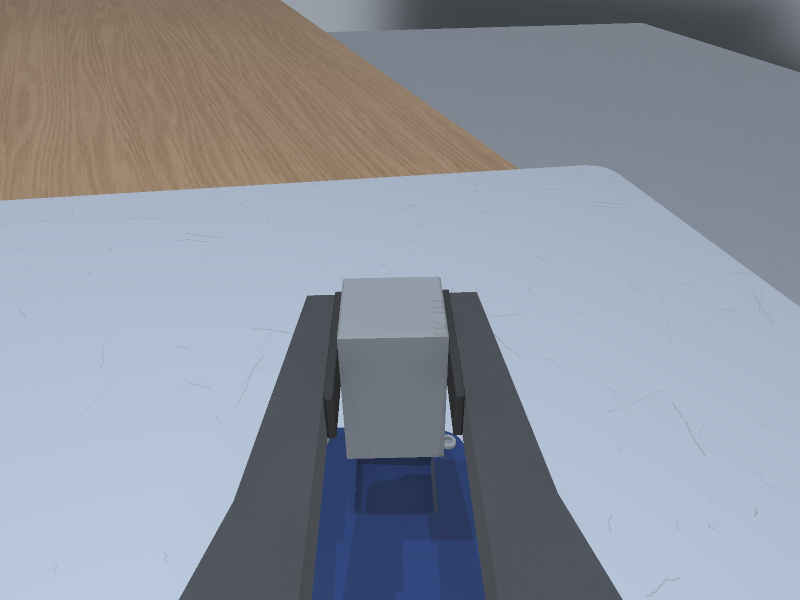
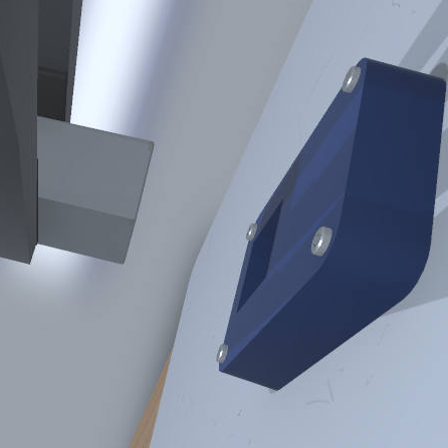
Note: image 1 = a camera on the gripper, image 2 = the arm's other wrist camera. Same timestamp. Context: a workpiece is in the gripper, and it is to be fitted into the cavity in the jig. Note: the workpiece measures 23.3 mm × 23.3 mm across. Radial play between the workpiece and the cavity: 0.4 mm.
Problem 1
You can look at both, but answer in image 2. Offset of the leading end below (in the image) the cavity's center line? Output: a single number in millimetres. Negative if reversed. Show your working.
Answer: Leading end at (138, 205), cavity at (259, 258)
Gap along the axis ≈ 34.6 mm
Pushed straight in, it lands at (271, 246)
Its miss has a component of 14.8 px toward the top of the picture
Scale that way ≈ 3.89 px/mm
Offset = 14.8 / 3.89 = 3.8 mm
So: -3.8
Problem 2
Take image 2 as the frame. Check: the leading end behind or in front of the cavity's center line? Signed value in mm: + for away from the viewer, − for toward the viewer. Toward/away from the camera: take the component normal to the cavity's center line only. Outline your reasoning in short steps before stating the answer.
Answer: Image 2: leading end at (138, 205), cavity at (259, 258)
Image 1: leading end at (394, 424), cavity at (395, 478)
Let g be the gap along the axis, d the offset away from image 2's camera, and s the offset downward in image 2
s ≈ -3.8 mm
In image 2 it looks 32.1 mm out along the axis: 0.98 g + 0.18 d = 32.1
In image 1 it looks 13.2 mm out along the axis: 0.63 g + 0.69 d + 0.36 s = 13.2
Solving: g = 34.7 mm, d = -10.6 mm
So: -10.6
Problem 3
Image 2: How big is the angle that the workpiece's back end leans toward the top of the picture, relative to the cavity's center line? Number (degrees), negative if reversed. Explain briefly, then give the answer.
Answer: Leading end at (138, 205)
20 mm back along its center line: (63, 188)
If it were straight, that would be at (65, 182)
The difference has a component of 5.4 px toward the bottom of the picture
At about 3.87 px/mm, that's 5.4 / 3.87 = 1.4 mm
Its back end leans asin(1.4 / 20) = 4° that way, so its leading end points toward the top of the picture
So: -4
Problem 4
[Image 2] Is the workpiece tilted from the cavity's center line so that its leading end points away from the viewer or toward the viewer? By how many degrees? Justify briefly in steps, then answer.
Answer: Leading end at (138, 205)
20 mm back along its center line: (63, 188)
If it were straight, that would be at (65, 182)
The difference has a component of 0.3 px toward the viewer
At about 0.53 px/mm, that's 0.3 / 0.53 = 0.6 mm
Its back end leans asin(0.6 / 20) = 2° that way, so its leading end points away from the viewer
So: 2° away
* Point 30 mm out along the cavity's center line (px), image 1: (402, 406)
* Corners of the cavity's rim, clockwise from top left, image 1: (357, 446), (432, 448), (438, 513), (354, 511)
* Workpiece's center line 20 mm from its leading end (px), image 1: (393, 363)
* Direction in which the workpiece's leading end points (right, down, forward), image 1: [0.01, 0.83, 0.56]
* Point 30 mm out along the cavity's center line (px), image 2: (151, 224)
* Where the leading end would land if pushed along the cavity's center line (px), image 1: (387, 508)
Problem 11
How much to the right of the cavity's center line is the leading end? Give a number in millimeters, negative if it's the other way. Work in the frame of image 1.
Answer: -1.6
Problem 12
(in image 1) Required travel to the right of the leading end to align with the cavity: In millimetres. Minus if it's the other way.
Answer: +1.6
